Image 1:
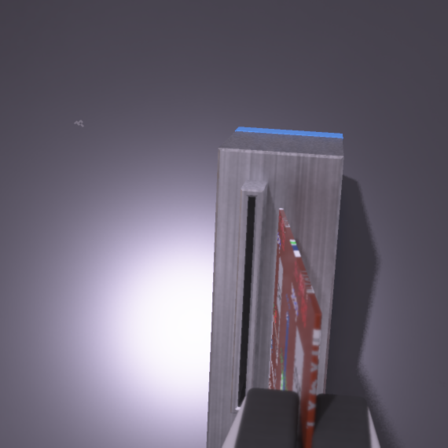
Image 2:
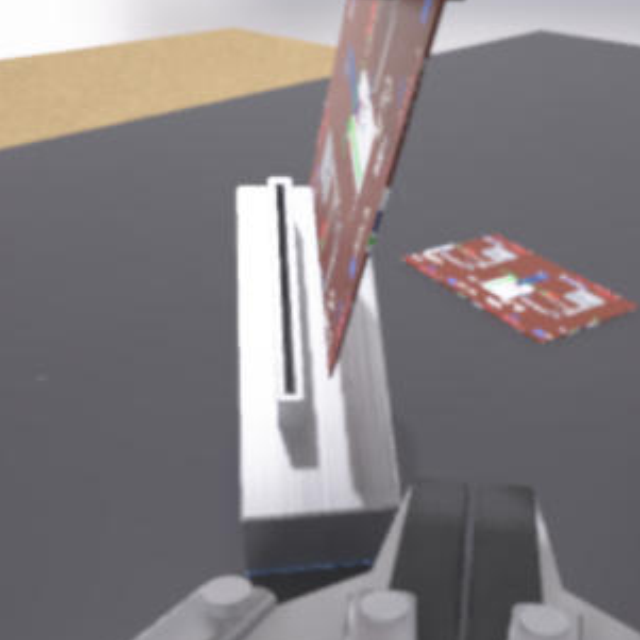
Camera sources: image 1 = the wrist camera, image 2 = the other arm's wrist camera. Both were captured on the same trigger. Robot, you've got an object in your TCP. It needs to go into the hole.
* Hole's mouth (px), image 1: x=246, y=306
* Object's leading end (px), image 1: x=274, y=318
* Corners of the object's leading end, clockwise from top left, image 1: x=278, y=214, x=282, y=214, x=270, y=418, x=266, y=418
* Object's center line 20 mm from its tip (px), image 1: x=278, y=346
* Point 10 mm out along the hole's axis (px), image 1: x=241, y=320
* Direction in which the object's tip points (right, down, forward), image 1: [-0.05, -0.17, 0.98]
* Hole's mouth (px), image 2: x=284, y=279
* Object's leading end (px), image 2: x=320, y=272
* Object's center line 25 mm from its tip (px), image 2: x=339, y=190
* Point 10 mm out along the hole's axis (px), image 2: x=284, y=251
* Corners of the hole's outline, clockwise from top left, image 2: x=275, y=184, x=284, y=184, x=295, y=390, x=285, y=391
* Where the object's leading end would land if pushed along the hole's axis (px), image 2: x=319, y=283
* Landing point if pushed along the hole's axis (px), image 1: x=275, y=313

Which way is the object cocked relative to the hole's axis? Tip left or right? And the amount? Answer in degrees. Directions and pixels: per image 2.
6 degrees left

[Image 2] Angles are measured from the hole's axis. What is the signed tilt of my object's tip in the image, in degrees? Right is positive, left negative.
-6°

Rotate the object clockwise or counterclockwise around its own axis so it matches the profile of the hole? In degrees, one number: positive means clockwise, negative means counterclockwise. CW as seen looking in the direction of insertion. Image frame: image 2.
0

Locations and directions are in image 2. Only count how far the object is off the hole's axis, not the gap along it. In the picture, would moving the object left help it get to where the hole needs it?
Yes

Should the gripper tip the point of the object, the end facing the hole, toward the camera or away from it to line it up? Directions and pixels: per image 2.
Away from it

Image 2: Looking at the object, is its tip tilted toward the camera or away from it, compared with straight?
toward

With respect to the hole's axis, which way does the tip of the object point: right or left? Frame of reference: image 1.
Left

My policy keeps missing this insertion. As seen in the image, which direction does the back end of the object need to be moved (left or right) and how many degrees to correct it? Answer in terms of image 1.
Left, 6 degrees
